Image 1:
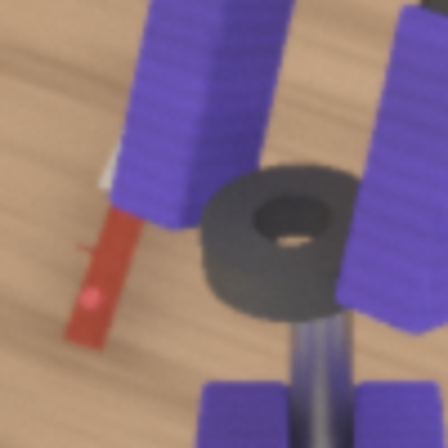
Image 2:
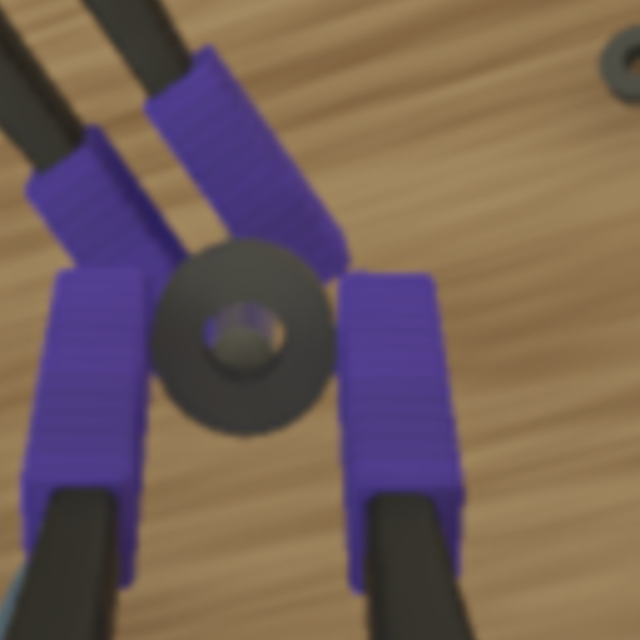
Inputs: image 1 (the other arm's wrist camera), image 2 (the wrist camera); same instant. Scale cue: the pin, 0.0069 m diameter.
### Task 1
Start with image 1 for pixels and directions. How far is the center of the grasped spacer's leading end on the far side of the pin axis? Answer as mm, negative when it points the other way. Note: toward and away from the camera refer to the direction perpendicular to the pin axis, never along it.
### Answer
-3.2

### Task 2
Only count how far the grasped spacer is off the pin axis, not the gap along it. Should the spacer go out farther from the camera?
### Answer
Yes

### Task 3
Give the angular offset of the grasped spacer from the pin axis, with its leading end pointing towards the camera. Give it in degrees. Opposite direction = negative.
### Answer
-2.1

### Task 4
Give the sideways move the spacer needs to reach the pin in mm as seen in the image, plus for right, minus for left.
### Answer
+2.5 mm

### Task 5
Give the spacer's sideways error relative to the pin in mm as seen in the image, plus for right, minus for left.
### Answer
-2.5 mm
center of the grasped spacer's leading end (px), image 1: (295,262)
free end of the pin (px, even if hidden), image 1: (320,263)
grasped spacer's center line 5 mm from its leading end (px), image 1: (293,222)
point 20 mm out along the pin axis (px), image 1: (319,95)
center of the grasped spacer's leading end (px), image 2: (244,329)
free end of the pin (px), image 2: (243,361)
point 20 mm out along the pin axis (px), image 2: (239,430)
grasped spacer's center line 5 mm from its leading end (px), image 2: (243,341)
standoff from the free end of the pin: 2.5 mm
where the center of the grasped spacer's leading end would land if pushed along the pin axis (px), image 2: (244,321)
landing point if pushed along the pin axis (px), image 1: (296,282)
